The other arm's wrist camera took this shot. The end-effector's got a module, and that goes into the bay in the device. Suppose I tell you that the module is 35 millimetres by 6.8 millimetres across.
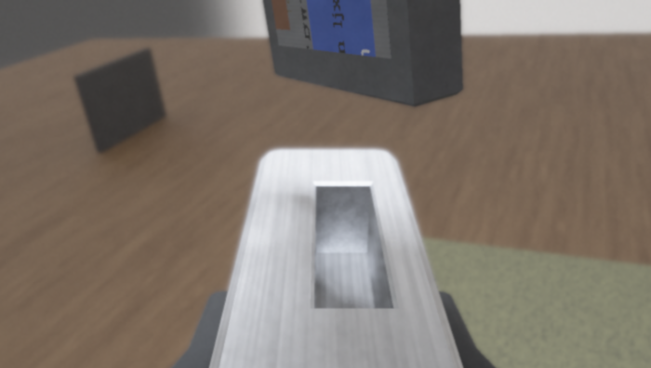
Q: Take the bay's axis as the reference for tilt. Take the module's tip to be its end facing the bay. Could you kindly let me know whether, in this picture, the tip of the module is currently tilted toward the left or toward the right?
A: The tip is tilted toward the right.

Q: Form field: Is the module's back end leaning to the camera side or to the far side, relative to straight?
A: The back end leans 2.7° to the far side.

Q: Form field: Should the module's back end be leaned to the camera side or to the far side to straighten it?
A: The back end should be leaned 2.7° to the camera side.

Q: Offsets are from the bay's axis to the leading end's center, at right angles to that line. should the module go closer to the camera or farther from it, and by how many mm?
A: farther from the camera, 2.8 mm
